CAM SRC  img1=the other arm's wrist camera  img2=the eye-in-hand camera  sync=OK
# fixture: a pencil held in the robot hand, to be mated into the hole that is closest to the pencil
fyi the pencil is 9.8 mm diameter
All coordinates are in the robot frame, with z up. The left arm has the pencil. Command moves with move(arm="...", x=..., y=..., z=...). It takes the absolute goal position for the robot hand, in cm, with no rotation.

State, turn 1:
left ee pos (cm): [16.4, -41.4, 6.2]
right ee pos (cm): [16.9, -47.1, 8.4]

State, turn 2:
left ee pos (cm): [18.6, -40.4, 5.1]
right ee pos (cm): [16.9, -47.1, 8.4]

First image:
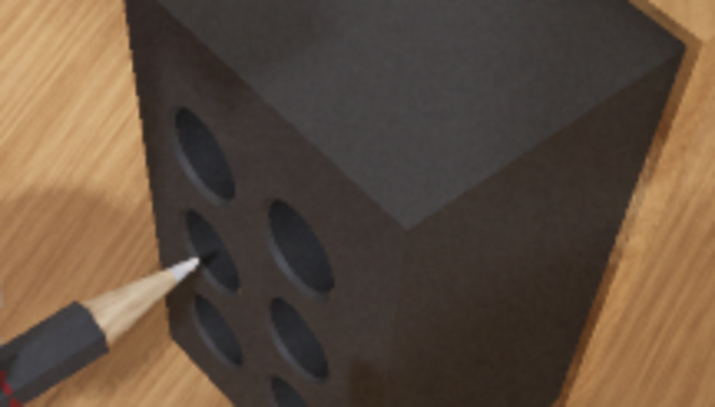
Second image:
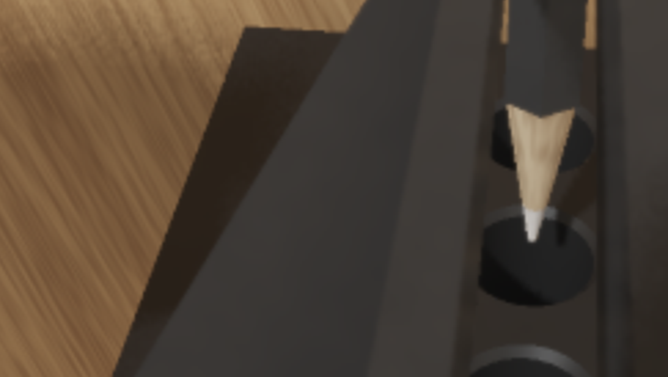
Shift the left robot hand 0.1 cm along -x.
move(arm="left", x=18.5, y=-40.4, z=5.1)
